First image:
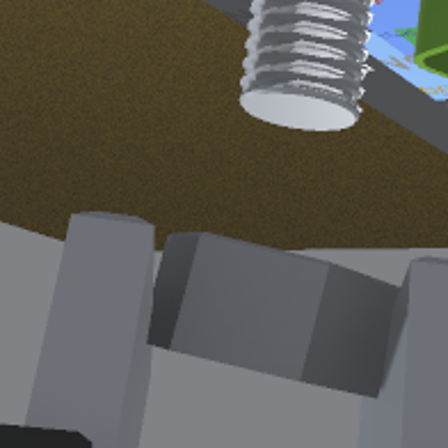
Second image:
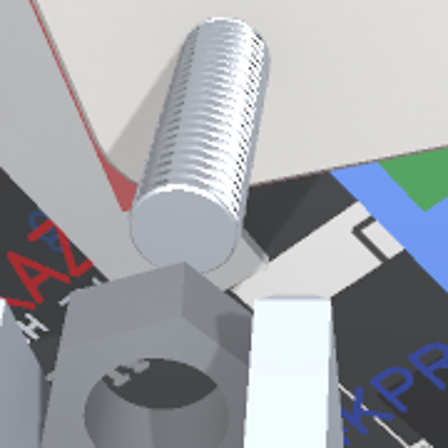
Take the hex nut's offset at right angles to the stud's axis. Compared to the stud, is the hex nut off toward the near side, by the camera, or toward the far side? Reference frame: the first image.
Toward the near side, 3.5 mm.
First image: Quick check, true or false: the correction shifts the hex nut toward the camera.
False
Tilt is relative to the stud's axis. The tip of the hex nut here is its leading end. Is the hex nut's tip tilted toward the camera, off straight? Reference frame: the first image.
Yes.
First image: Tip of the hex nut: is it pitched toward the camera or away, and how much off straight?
Toward, 6°
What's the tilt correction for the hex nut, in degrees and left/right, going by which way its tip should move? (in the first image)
7° left
